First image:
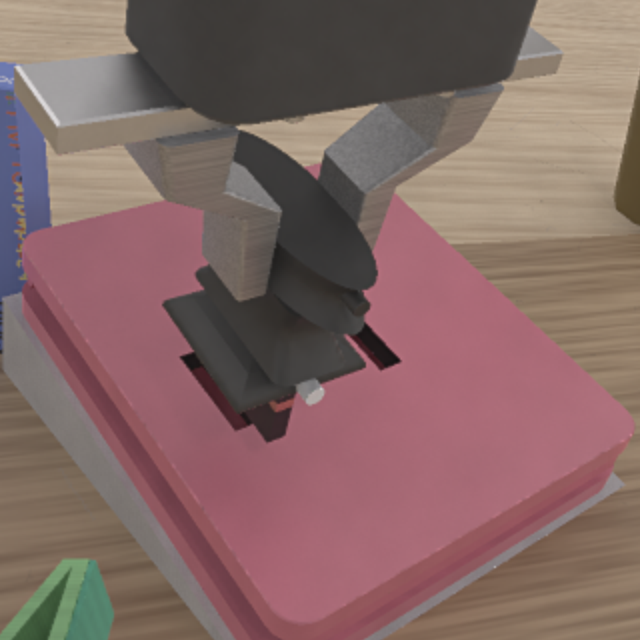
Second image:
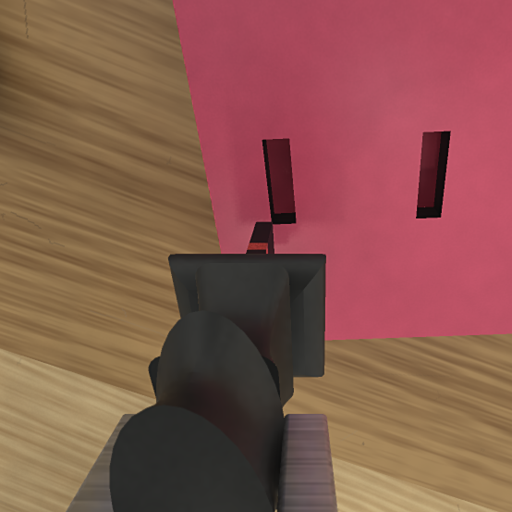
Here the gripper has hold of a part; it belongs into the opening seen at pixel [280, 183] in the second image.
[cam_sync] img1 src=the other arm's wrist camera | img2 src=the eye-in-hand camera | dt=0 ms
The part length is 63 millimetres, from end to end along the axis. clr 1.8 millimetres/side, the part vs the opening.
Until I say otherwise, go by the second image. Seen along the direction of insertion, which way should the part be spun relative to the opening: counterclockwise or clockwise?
It should be spun counterclockwise.

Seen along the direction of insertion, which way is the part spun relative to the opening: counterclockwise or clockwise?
It's spun clockwise.

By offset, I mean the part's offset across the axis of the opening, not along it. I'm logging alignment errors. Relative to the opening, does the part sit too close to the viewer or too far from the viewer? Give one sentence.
It sits too far from the viewer.

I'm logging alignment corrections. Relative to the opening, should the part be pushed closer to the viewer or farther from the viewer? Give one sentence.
It should be pushed closer to the viewer.
